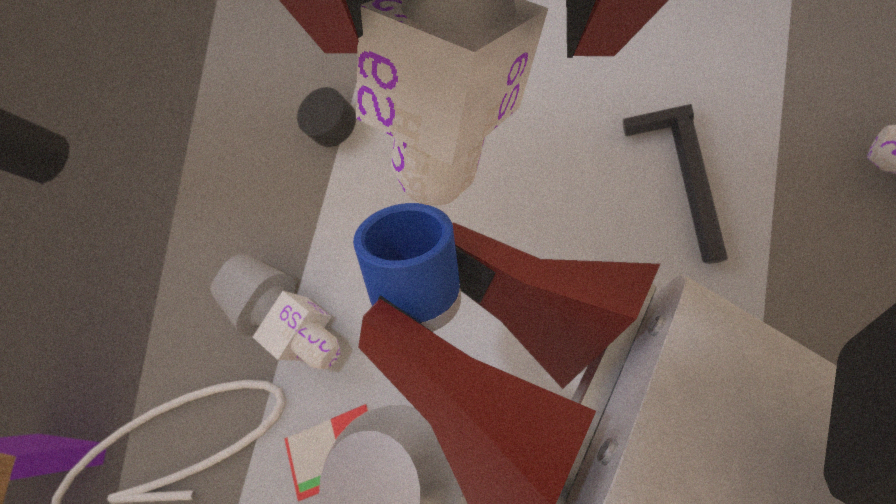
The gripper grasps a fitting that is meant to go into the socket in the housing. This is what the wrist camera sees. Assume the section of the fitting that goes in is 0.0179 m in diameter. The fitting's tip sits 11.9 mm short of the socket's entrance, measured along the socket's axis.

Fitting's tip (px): (430, 186)
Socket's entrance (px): (402, 231)
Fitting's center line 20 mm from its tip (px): (444, 104)
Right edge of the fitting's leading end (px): (458, 187)
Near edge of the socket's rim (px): (406, 257)
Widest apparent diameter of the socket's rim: 79 px
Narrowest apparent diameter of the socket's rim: 48 px
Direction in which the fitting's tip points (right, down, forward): [-0.14, 0.70, 0.70]
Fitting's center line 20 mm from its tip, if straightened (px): (418, 100)
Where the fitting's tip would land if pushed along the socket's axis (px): (436, 228)

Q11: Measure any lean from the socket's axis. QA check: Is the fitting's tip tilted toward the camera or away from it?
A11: The tip is tilted 7° away from the camera.

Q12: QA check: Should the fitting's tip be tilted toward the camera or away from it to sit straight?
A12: The tip should be tilted 7° toward the camera.

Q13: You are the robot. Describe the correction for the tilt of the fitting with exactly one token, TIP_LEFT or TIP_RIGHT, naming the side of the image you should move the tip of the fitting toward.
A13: TIP_RIGHT

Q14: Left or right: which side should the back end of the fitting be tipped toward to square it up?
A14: Left

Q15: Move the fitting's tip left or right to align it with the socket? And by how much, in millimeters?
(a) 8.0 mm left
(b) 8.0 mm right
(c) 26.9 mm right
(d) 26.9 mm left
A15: a

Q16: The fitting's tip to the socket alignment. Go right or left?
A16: Left
